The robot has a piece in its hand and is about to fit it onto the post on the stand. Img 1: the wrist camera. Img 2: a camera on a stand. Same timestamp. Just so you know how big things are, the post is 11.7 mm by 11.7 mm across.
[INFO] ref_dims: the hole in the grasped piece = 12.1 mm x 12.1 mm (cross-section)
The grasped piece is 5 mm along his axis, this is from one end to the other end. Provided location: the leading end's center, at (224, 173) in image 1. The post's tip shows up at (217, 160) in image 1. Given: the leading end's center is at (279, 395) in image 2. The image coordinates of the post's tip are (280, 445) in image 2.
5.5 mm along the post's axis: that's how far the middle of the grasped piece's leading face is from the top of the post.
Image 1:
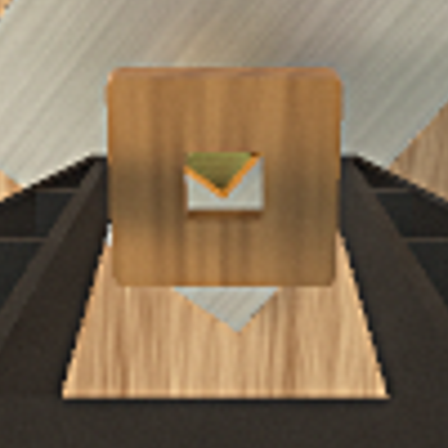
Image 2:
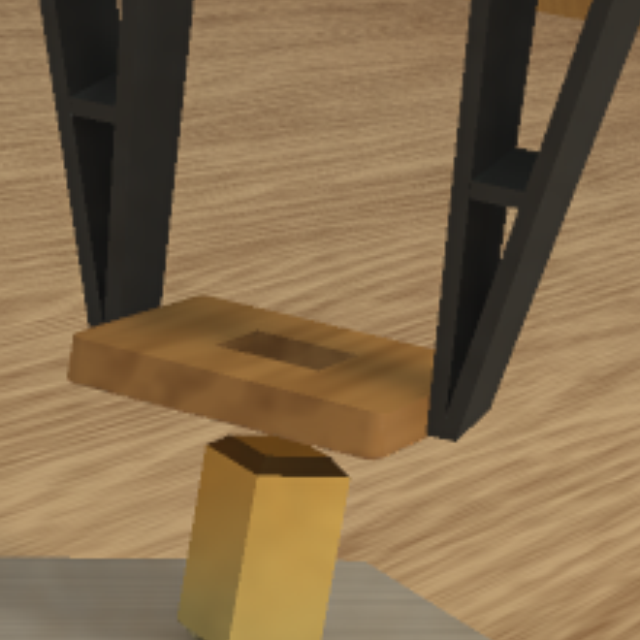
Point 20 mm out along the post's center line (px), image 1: (217, 212)
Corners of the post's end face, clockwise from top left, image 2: (230, 434), (293, 435), (330, 457), (266, 455)
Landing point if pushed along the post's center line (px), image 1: (224, 160)
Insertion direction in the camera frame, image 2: [-0.12, 0.96, 0.24]
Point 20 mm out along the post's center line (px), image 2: (310, 270)

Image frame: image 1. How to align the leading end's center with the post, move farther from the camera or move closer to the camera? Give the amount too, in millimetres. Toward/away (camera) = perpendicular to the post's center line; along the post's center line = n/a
0.0 mm
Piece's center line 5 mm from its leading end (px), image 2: (286, 351)
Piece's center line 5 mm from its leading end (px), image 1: (224, 186)

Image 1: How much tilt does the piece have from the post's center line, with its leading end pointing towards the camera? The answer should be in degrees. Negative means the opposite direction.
0
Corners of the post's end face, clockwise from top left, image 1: (213, 128), (252, 156), (221, 191), (183, 164)
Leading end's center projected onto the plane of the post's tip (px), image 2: (271, 443)

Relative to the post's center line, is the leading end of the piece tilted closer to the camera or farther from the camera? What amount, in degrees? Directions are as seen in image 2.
0 degrees
